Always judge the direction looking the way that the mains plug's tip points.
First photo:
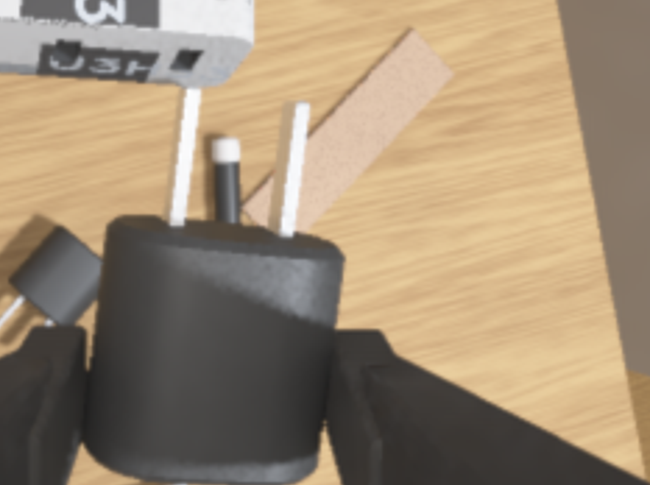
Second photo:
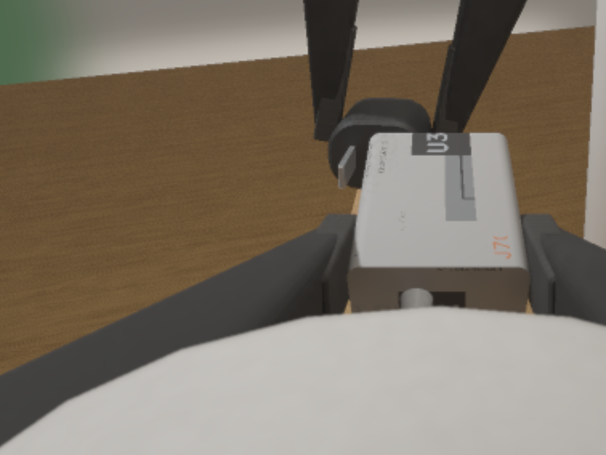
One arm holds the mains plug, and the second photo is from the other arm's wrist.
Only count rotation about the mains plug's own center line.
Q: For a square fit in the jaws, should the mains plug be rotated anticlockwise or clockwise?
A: anticlockwise
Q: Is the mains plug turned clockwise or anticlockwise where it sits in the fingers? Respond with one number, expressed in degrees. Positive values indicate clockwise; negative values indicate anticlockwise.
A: 11
